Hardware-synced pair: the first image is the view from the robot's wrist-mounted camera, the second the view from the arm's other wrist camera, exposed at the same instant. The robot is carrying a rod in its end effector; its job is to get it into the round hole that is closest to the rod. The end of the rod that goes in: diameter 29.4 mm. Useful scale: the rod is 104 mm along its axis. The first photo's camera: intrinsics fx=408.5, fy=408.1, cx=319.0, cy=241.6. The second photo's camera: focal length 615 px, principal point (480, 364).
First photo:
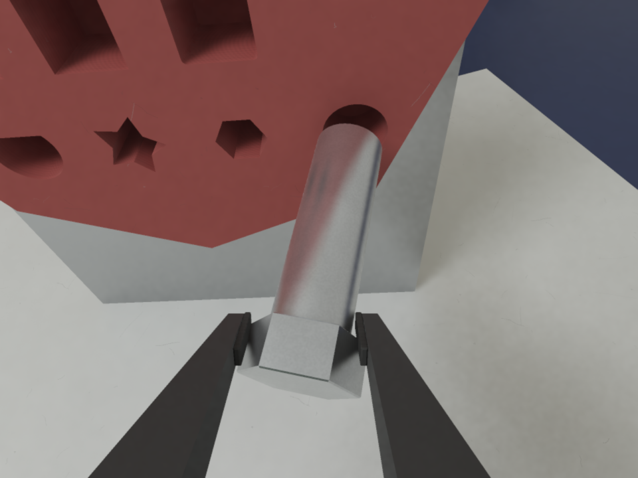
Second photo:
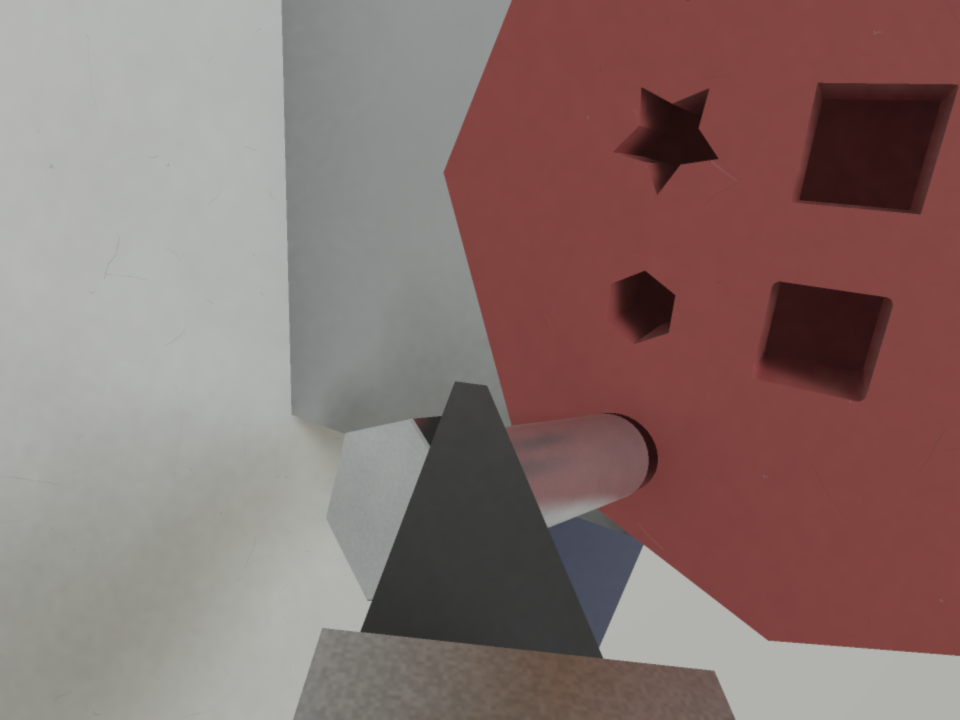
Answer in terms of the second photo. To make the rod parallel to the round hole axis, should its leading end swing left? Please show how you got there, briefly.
Leading end at (607, 456)
50 mm back along its center line: (528, 476)
If it were straight, that would be at (548, 522)
The difference has a component of 24.1 px left
At about 3.39 px/mm, that's 24.1 / 3.39 = 7.1 mm
Its tail end leans asin(7.1 / 50) = 8° that way, so its leading end points right
=> yes
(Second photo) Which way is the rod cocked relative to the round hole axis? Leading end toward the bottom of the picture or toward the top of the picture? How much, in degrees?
down, 13 degrees
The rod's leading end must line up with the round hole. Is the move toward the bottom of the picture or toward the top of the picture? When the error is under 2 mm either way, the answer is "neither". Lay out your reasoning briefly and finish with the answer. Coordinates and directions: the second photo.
Leading end at (607, 456), round hole at (615, 453)
Gap along the axis ≈ 11.0 mm
Pushed straight in, it lands at (617, 445)
Its miss has a component of 7.9 px toward the top of the picture
Scale that way ≈ 2.57 px/mm
Offset = 7.9 / 2.57 = 3.1 mm
=> down
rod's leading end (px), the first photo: (349, 147)
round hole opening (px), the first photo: (355, 133)
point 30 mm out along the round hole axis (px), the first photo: (358, 176)
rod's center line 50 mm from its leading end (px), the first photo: (328, 243)
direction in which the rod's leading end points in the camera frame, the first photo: [0.20, -0.86, 0.47]
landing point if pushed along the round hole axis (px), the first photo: (348, 133)
